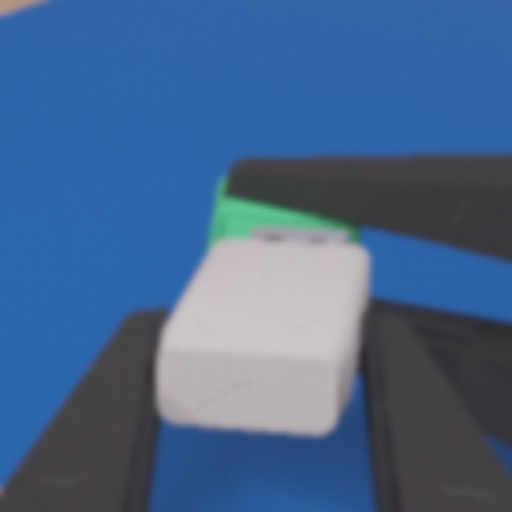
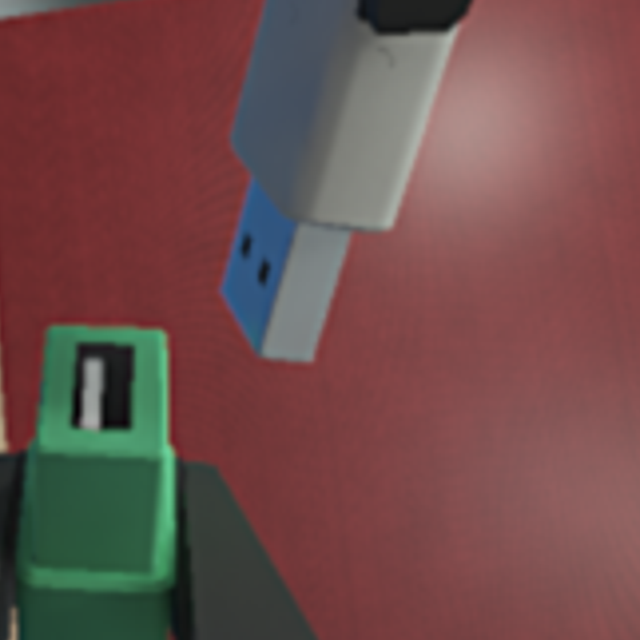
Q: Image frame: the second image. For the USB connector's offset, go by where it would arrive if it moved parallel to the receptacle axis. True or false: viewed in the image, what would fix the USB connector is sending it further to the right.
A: False
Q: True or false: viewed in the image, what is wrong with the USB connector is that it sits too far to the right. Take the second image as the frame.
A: True
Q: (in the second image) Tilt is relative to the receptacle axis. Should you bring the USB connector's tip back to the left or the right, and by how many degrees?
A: The right, 9°
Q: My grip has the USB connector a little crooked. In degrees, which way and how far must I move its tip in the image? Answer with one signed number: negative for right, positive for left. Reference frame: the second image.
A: -9°
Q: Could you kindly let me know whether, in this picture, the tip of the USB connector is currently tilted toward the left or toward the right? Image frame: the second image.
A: The tip is tilted toward the left.
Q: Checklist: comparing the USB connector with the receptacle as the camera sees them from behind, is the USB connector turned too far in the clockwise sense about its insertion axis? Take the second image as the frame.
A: No
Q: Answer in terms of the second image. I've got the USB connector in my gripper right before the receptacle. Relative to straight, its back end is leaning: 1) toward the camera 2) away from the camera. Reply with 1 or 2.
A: 2
